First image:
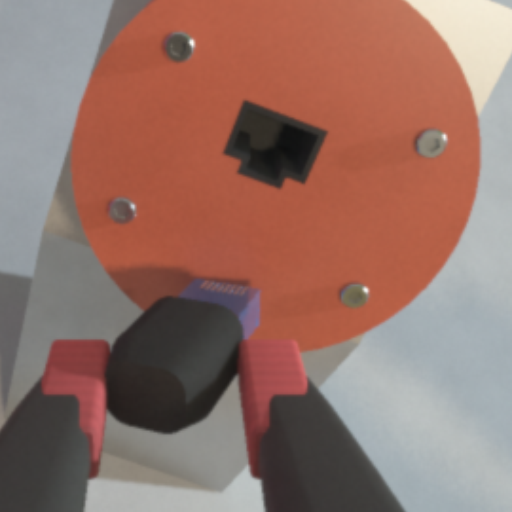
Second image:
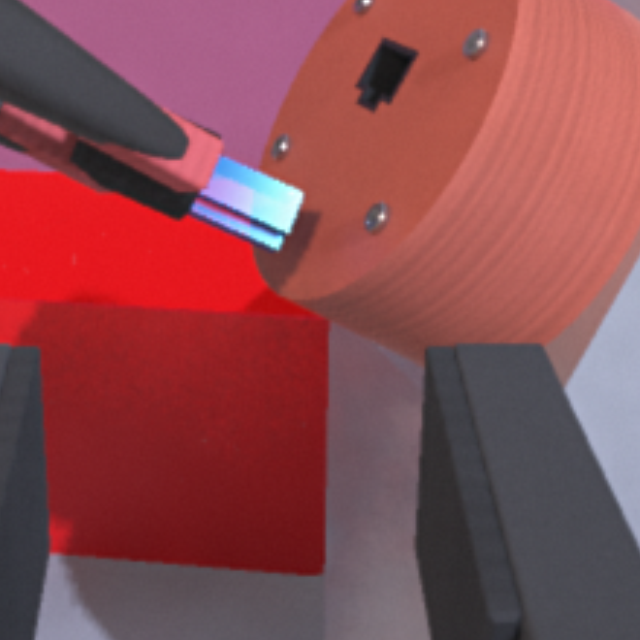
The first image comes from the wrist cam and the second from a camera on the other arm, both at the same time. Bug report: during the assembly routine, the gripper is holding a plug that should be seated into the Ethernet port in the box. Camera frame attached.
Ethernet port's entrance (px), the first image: (274, 142)
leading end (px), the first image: (227, 300)
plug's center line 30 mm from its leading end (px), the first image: (158, 381)
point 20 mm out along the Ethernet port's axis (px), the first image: (278, 179)
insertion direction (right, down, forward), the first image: [0.08, -0.42, 0.90]
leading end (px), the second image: (289, 219)
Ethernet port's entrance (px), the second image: (386, 70)
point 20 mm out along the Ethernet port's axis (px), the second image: (284, 9)
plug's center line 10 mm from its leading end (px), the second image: (230, 192)
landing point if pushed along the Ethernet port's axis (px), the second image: (305, 227)
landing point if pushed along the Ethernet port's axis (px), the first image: (227, 293)

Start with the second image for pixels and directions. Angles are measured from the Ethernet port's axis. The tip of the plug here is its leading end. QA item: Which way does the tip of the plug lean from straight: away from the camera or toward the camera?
The tip leans 17° toward the camera.

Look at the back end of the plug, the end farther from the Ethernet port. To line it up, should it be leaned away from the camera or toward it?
Toward it

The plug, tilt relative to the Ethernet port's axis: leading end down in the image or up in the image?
up

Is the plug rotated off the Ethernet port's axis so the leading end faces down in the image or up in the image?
up

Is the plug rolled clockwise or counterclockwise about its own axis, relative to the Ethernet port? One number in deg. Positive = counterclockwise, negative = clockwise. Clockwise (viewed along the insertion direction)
+20
